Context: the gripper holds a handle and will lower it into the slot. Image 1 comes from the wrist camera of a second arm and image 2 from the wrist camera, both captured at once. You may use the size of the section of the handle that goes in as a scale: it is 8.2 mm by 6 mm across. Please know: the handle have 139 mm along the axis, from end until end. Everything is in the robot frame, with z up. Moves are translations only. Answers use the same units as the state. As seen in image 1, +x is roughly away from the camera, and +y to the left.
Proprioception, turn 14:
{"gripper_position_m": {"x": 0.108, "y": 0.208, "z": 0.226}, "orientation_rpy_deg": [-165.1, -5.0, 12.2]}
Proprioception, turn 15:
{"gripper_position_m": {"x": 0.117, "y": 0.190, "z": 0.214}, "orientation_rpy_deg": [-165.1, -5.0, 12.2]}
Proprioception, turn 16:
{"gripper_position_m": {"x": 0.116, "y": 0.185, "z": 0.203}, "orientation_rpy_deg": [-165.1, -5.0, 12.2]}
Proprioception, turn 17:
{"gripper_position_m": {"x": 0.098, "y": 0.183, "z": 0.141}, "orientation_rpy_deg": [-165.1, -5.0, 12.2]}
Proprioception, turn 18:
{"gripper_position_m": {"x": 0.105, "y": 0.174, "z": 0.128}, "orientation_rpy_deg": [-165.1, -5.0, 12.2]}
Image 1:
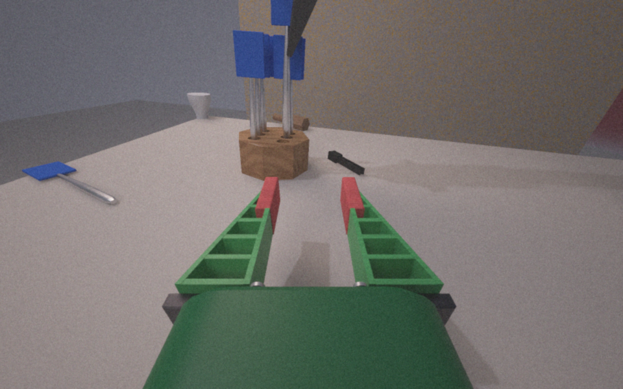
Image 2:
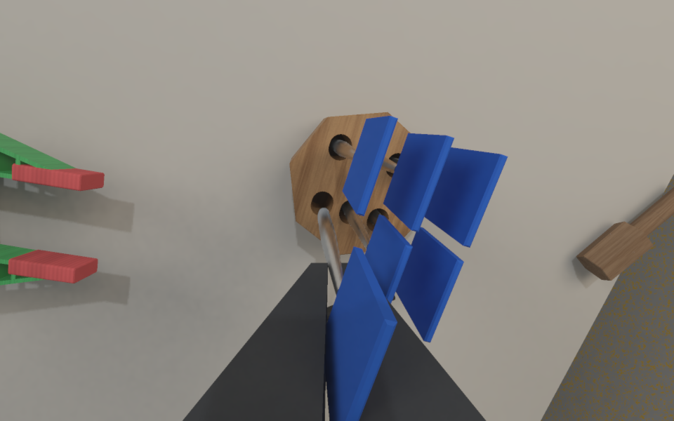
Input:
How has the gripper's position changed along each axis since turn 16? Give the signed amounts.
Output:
{"x": -0.011, "y": -0.011, "z": -0.075}
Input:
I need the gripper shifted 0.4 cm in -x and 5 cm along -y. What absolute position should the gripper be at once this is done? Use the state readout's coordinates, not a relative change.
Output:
{"x": 0.101, "y": 0.124, "z": 0.128}
